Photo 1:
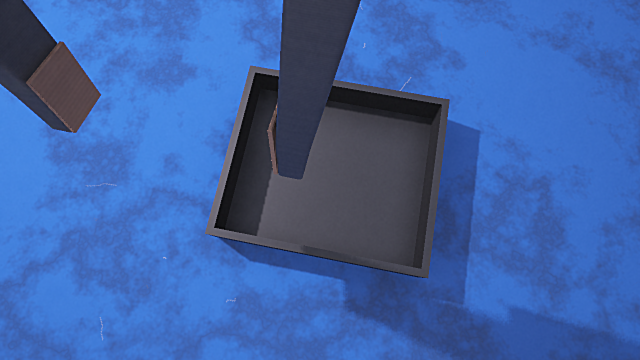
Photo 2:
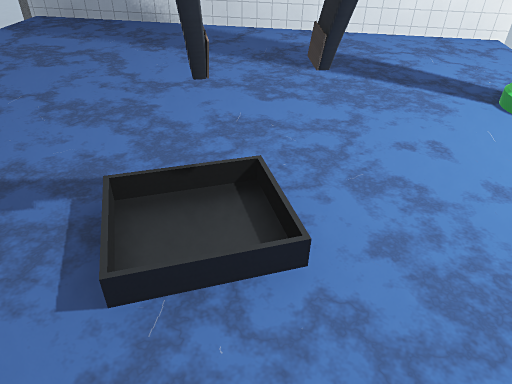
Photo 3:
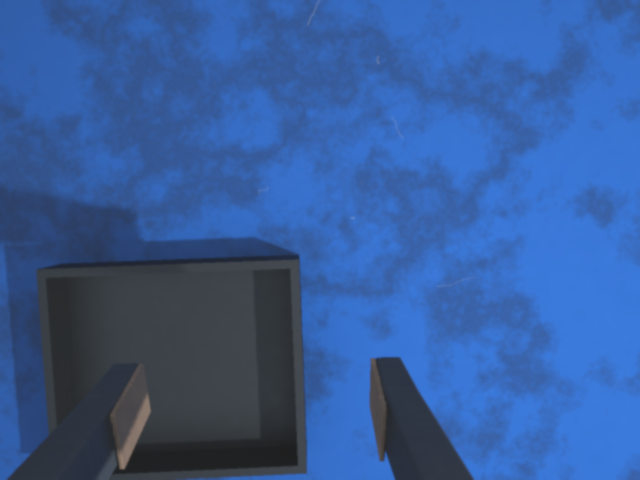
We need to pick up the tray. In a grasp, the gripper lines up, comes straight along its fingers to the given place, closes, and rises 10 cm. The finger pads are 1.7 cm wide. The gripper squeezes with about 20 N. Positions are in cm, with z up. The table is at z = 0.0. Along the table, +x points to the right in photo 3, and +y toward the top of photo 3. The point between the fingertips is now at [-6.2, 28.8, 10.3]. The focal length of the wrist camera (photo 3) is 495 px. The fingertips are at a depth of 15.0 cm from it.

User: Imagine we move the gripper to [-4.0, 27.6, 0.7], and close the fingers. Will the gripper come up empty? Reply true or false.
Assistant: false
